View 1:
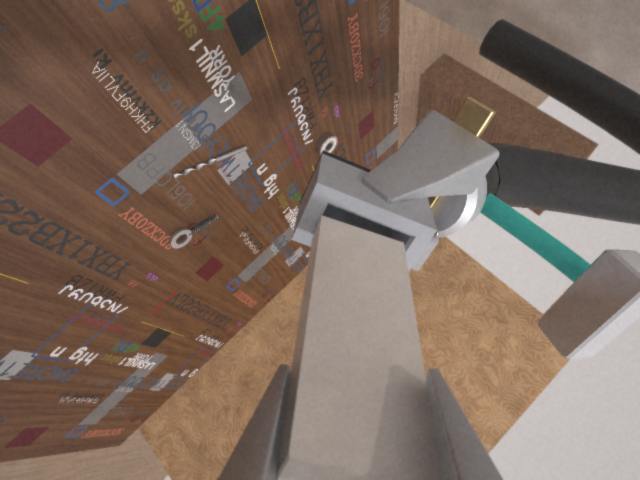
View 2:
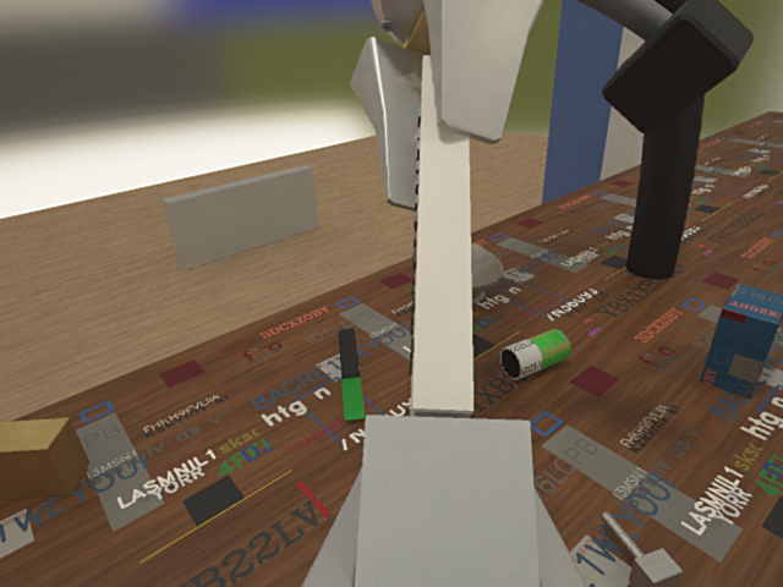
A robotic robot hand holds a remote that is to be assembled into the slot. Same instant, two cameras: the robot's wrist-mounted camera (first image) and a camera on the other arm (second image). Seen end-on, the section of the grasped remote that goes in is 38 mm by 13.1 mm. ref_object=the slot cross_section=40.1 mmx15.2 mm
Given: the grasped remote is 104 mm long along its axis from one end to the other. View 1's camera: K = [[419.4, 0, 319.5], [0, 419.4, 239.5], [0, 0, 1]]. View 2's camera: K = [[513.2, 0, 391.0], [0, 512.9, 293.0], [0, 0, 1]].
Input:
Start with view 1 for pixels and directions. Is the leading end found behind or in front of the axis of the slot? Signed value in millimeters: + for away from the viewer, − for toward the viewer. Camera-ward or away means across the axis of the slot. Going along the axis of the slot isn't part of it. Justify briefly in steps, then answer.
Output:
View 1: leading end at (357, 240), slot at (362, 235)
View 2: leading end at (437, 426), slot at (443, 437)
Let g be the gap along the axis, d the offset away from view 1's camera, and s the offset to the right in view 1
s ≈ -2.2 mm
In view 1 it looks 2.1 mm out along the axis: 0.55 g + 0.83 d + 0.01 s = 2.1
In view 2 it looks 2.8 mm out along the axis: 0.99 g + 0.06 d + 0.12 s = 2.8
Solving: g = 3.1 mm, d = 0.5 mm
Answer: 0.5
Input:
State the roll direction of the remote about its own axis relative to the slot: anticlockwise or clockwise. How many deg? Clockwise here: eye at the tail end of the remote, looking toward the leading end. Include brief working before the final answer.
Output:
Across its leading end, its midline runs from (318, 227) to (396, 252)
Matched to the slot, that would run from (318, 225) to (395, 254)
So it's rolled about 3° anticlockwise
Answer: 3 degrees anticlockwise
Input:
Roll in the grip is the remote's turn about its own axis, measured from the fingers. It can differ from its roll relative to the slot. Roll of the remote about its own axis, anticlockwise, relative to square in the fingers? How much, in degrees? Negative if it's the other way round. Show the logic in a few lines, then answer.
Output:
Across its leading end, its midline runs from (318, 227) to (396, 252)
Square in the fingers, that would run from (315, 239) to (400, 240)
So it's rolled about 21° clockwise
Answer: -21
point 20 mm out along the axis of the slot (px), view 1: (363, 262)
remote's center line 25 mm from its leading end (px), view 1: (357, 275)
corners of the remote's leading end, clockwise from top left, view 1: (322, 216), (401, 242), (390, 262), (313, 237)
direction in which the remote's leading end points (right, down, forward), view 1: [0.07, -0.56, 0.83]
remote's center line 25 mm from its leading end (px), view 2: (438, 330)
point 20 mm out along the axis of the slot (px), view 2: (443, 358)
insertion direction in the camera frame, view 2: [-0.05, 0.92, -0.39]
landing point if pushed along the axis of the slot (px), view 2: (437, 438)
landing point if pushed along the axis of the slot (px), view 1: (357, 236)
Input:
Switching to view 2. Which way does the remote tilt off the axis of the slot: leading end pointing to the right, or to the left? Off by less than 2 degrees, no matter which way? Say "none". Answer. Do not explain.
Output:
none
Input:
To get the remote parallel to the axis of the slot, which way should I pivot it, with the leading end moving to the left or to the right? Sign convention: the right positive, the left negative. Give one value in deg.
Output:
0
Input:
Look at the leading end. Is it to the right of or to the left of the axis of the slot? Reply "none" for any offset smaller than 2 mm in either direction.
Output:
none
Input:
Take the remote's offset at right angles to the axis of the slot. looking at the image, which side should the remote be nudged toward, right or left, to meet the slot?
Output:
right
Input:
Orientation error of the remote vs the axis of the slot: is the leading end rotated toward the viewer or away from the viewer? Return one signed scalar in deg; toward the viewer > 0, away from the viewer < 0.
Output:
0
